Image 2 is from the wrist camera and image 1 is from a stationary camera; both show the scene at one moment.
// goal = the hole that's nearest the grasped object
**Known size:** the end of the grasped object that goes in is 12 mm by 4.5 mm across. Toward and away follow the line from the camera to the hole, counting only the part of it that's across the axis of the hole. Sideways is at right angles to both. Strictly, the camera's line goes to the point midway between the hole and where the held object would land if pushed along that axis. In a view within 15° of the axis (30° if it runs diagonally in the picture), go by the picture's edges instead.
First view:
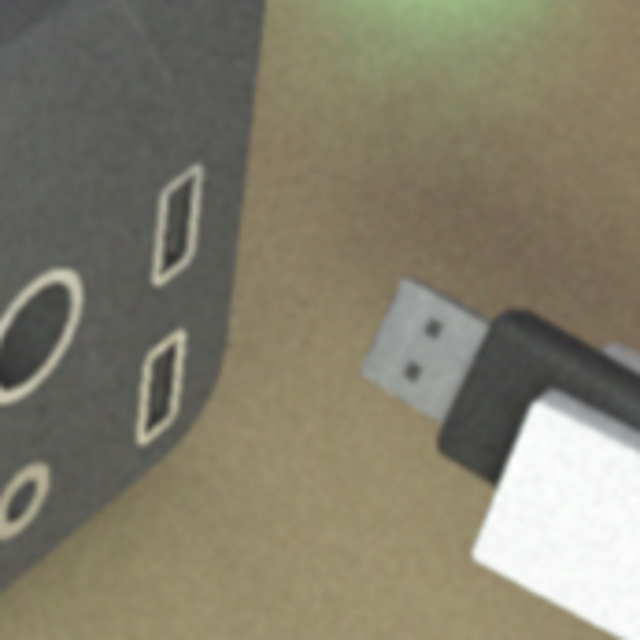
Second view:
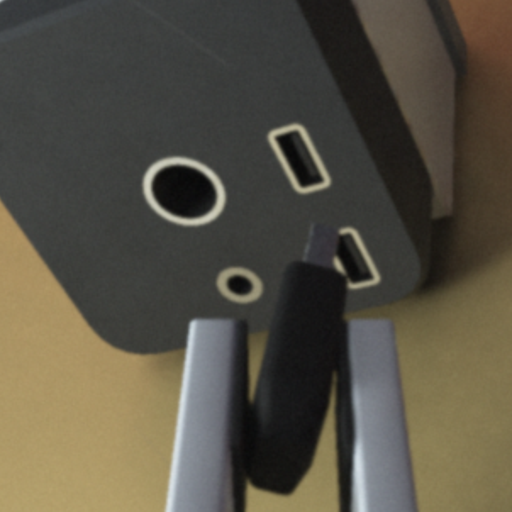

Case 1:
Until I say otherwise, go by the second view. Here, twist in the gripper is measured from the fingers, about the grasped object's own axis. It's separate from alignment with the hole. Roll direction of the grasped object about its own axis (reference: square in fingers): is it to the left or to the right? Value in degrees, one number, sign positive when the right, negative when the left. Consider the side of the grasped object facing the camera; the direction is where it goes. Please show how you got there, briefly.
Across its tip, its midline runs from (306, 249) to (333, 255)
Square in the fingers, that would run from (306, 251) to (333, 254)
So it's rolled about 10° to the right
Answer: 10

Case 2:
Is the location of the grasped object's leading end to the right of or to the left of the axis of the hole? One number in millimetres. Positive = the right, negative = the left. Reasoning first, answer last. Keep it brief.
Tip at (319, 252), hole at (299, 159)
Gap along the axis ≈ 24.7 mm
Pushed straight in, it lands at (337, 164)
Its miss has a component of 38.3 px to the right
Scale that way ≈ 5.41 px/mm
Offset = 38.3 / 5.41 = 7.1 mm
Answer: 7.1

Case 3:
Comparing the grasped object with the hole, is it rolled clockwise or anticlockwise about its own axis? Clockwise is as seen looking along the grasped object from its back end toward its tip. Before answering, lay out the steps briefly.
Across its tip, its midline runs from (306, 249) to (333, 255)
Matched to the hole, that would run from (307, 255) to (332, 249)
So it's rolled about 34° clockwise
Answer: clockwise

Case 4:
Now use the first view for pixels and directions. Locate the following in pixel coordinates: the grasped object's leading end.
(388, 325)

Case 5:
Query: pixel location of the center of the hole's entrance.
(177, 225)

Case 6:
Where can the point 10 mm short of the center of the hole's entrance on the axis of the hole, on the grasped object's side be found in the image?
(248, 267)

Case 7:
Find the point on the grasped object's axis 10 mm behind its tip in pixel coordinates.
(464, 369)

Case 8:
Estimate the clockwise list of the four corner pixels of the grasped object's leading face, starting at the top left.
(403, 276), (420, 276), (374, 373), (356, 373)

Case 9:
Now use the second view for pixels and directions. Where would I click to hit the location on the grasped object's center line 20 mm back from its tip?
(301, 344)

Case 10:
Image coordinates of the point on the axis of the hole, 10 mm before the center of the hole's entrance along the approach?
(290, 191)

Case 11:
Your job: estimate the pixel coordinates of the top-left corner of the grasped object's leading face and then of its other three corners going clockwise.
(313, 221), (340, 228), (326, 282), (299, 276)

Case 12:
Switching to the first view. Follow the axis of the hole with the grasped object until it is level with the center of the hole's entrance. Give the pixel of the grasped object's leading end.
(210, 219)
